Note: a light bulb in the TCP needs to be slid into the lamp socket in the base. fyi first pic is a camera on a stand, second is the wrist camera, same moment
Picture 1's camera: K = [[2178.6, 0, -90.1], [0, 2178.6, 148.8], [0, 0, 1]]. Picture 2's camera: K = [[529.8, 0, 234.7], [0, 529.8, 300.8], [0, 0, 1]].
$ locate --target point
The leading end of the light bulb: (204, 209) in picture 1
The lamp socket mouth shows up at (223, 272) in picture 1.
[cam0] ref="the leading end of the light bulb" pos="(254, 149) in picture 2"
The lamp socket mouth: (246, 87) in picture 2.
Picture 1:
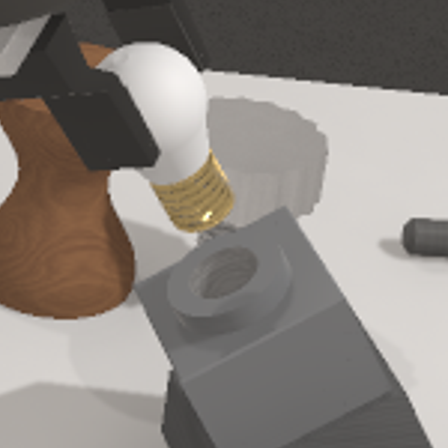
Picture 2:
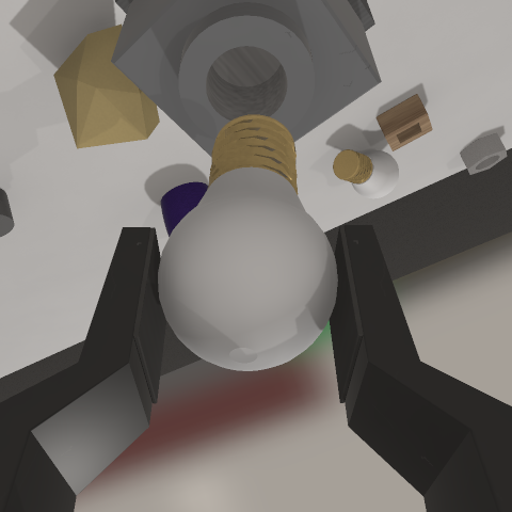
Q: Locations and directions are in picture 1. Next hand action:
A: Swing the light bulb's back end 3° farther from the camera, pivoting on its leading end. Move the light bulb 3.0 mm left. Then guide it straight in.
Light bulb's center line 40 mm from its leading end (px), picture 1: (137, 89)
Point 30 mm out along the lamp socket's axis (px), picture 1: (175, 183)
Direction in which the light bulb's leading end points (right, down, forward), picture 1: [0.46, 0.71, 0.54]
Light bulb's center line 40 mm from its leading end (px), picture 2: (246, 304)
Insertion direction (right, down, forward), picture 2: [0.01, -0.77, 0.64]
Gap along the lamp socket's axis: 19.8 mm
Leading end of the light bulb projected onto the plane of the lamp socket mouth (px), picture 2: (253, 98)
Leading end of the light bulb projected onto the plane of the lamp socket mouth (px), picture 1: (235, 267)

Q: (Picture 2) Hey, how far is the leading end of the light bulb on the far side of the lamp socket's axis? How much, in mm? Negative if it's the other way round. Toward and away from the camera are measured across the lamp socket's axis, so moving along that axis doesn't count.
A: 2.7

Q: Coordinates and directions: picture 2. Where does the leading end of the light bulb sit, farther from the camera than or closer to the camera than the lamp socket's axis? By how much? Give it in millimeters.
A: Farther, 2.7 mm

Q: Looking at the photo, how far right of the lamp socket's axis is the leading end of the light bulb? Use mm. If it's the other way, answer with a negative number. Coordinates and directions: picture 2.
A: 1.5

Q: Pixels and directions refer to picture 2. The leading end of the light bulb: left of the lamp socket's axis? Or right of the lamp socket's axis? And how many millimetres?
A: Right, 1.5 mm
